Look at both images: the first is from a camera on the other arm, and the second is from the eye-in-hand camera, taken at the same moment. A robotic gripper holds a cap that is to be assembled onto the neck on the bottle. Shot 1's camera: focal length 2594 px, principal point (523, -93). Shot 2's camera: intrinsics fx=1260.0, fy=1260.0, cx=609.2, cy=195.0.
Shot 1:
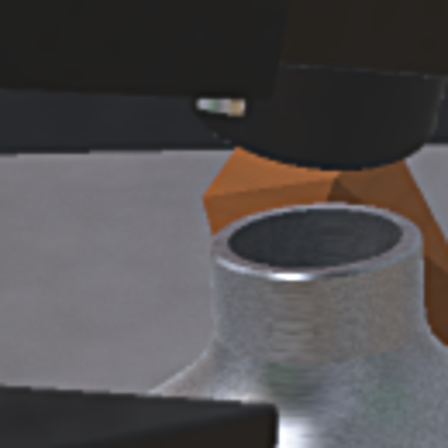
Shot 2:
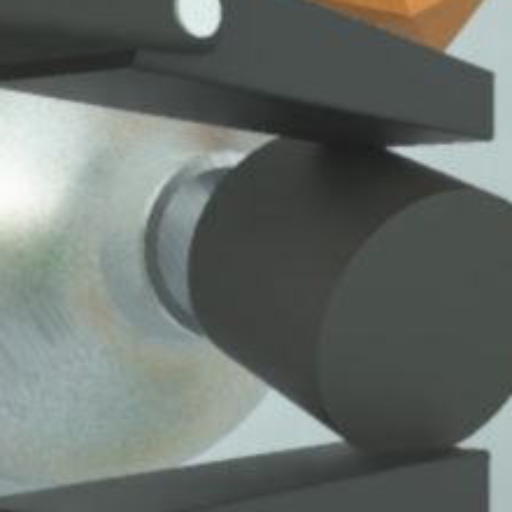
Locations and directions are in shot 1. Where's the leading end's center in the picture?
(309, 102)

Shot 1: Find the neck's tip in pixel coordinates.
(315, 237)

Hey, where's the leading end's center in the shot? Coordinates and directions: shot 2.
(304, 250)

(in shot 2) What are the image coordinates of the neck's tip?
(233, 246)

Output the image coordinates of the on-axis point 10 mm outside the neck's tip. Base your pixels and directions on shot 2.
(273, 245)

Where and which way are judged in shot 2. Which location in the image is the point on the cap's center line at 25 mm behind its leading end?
(421, 315)

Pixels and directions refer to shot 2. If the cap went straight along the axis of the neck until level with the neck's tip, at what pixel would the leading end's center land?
(228, 253)

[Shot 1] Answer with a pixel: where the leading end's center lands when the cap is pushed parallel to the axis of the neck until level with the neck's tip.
(316, 240)

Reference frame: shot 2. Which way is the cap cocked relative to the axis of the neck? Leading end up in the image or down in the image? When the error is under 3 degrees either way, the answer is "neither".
up

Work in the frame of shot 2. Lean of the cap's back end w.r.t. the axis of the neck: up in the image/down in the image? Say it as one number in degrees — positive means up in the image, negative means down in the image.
-18
